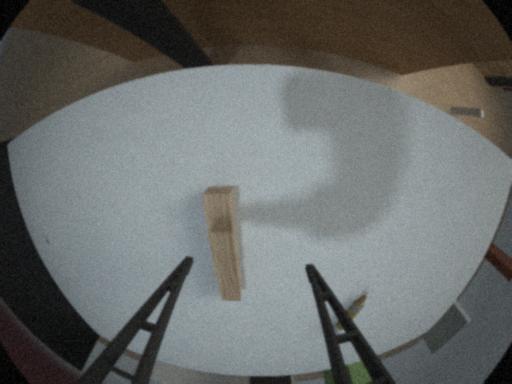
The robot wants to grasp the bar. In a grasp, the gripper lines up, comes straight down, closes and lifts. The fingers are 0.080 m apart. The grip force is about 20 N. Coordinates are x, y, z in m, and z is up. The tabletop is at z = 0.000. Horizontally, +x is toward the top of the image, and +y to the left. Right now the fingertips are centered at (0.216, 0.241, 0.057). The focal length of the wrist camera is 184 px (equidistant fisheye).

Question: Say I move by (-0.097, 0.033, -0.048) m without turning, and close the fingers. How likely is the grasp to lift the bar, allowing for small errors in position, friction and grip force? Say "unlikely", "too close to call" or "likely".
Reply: too close to call

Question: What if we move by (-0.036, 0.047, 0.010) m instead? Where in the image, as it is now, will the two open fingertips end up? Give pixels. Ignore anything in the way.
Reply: (149, 290) and (241, 306)
